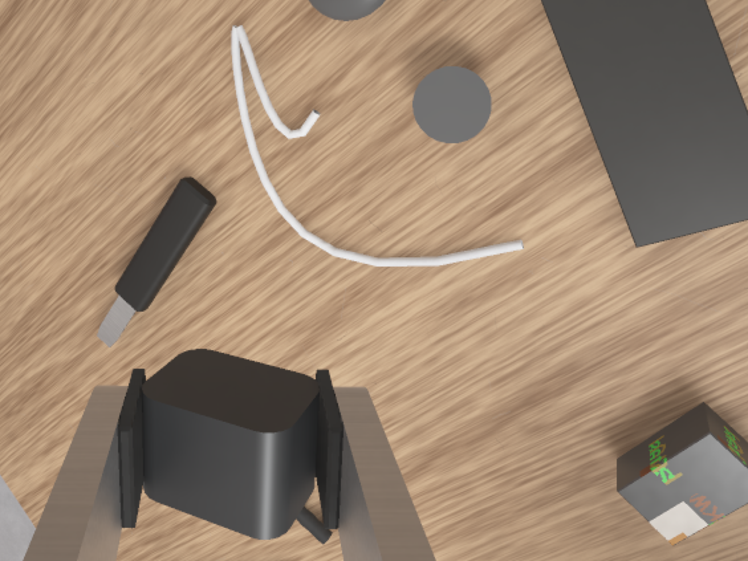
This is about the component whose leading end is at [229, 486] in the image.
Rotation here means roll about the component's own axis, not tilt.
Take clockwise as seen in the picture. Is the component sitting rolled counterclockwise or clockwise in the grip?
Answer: Clockwise
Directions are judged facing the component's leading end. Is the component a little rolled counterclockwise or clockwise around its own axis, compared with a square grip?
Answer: Counterclockwise
